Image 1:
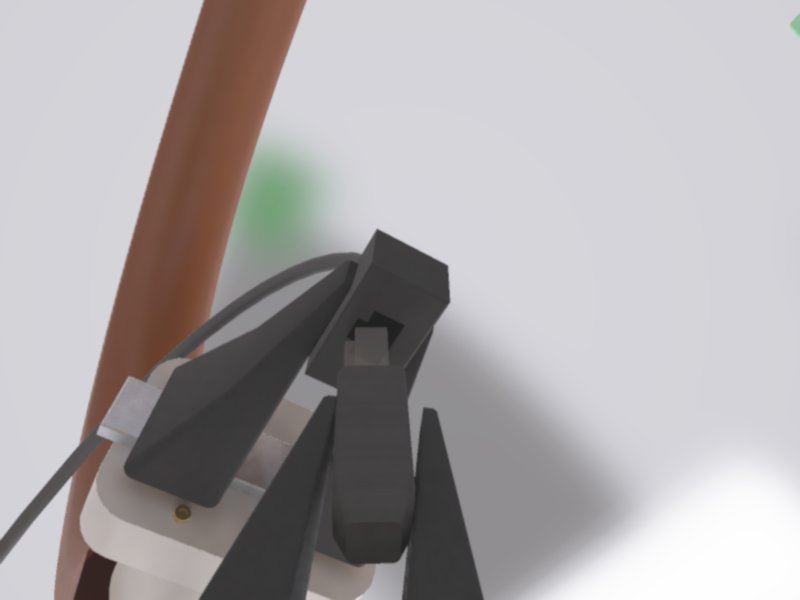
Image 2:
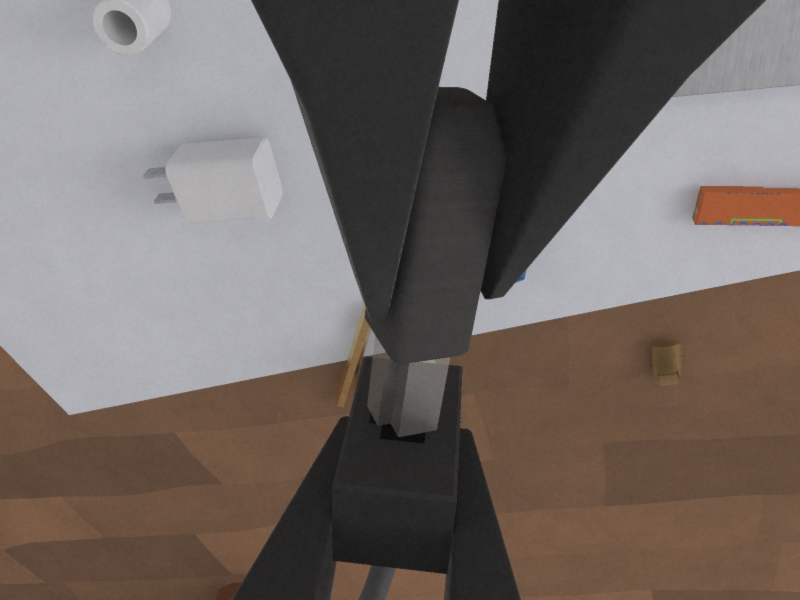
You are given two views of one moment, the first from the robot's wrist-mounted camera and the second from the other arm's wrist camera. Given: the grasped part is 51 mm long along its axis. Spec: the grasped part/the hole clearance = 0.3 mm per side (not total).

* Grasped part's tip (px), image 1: (371, 349)
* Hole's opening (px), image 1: (376, 339)
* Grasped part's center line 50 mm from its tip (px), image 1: (373, 536)
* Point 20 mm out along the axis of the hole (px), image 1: (369, 397)
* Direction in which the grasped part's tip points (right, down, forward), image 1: [-0.04, -0.50, 0.87]
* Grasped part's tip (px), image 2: (403, 411)
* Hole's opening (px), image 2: (405, 415)
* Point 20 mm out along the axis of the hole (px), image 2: (412, 316)
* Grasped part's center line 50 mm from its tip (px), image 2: (449, 106)
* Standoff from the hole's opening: 2.3 mm
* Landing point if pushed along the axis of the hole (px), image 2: (403, 421)
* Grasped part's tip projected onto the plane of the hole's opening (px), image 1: (371, 343)
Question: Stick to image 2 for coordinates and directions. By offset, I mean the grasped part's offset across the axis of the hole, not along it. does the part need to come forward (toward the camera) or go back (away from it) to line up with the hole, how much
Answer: back, 1.6 mm
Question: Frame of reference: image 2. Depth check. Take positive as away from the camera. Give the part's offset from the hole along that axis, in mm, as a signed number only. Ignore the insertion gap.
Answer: -1.6
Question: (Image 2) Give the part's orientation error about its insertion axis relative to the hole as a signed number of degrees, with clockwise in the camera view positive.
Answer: -28°
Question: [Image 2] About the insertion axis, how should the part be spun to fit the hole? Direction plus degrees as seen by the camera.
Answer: CW 28°
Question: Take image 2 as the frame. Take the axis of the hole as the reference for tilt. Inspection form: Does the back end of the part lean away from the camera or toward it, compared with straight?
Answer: The back end leans 2° away from the camera.
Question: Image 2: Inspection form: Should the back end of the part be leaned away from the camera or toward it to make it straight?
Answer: The back end should be leaned 2° toward the camera.
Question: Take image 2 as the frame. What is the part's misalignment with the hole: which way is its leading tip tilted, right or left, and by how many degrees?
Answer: Left, 4 degrees
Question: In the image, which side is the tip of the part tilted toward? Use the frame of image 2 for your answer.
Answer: Left
